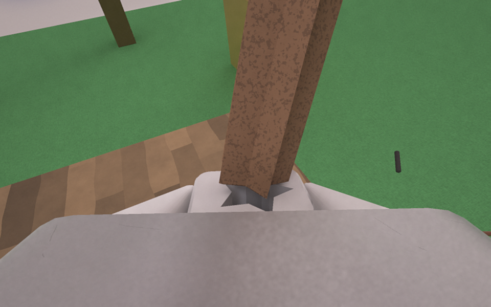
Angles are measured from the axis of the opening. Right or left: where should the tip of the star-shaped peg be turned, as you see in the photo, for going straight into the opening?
right
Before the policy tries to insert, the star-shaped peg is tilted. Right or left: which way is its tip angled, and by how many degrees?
Left, 12 degrees
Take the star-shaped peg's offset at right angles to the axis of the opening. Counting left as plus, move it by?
-1 mm
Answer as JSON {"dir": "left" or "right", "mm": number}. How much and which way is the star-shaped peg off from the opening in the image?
{"dir": "left", "mm": 1}
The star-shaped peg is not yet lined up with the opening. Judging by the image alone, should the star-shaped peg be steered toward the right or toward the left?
Toward the right
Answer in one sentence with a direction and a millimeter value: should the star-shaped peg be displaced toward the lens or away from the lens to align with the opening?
It should be displaced 5 mm toward the lens.
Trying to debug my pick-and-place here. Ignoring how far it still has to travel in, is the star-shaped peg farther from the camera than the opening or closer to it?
Farther
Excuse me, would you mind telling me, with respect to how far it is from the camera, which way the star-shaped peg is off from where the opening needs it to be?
Too far from the camera
